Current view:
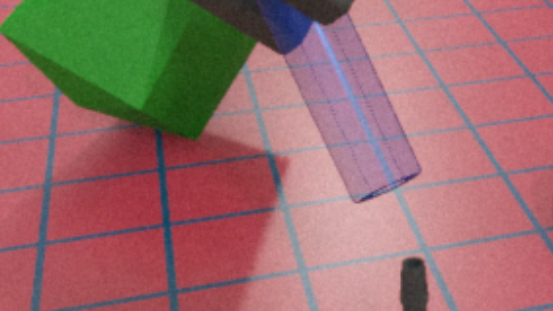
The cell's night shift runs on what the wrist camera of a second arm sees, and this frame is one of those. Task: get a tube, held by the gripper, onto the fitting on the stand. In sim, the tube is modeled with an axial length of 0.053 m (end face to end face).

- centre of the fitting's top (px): (413, 263)
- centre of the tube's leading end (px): (388, 187)
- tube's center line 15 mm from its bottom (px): (336, 78)
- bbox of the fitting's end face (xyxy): [401, 256, 425, 270]
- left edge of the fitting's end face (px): (401, 263)
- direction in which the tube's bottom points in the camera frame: [0.42, 0.90, 0.12]
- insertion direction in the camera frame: [0.00, 0.87, 0.50]
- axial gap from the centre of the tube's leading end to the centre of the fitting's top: 12.7 mm
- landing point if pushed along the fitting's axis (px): (392, 270)
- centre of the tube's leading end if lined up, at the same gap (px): (410, 180)

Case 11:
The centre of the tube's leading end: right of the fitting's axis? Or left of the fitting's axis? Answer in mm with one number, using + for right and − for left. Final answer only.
-2.8

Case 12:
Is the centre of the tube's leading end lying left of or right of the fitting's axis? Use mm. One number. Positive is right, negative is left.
-2.8

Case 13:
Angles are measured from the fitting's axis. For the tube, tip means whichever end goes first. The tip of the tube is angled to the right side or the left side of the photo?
It is angled to the right side.

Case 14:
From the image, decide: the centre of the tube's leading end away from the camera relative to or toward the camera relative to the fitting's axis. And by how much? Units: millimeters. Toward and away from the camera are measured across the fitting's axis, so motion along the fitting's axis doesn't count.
1.5 mm toward

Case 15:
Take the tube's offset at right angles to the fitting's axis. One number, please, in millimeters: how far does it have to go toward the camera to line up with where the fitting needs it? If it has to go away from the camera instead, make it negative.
-1.5 mm

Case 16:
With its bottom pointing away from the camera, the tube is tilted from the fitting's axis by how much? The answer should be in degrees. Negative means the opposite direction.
-24

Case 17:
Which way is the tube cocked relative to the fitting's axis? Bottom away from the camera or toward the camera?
toward
